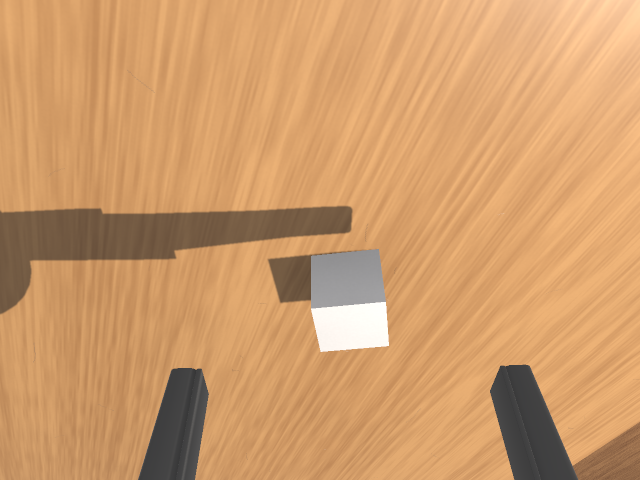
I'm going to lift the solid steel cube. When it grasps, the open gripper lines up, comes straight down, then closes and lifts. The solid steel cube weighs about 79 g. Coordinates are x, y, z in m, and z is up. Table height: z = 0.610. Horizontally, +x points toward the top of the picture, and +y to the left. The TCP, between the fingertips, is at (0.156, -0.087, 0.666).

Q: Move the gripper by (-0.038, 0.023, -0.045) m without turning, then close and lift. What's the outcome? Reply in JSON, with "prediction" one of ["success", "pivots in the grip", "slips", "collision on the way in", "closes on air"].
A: {"prediction": "collision on the way in"}

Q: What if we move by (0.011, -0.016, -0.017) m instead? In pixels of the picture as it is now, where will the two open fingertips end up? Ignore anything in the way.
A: (278, 287) and (555, 285)

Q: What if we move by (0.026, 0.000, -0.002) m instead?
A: (186, 294) and (524, 291)

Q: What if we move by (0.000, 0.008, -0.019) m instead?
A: (183, 312) and (440, 310)

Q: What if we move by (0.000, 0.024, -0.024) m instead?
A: (123, 297) and (374, 295)
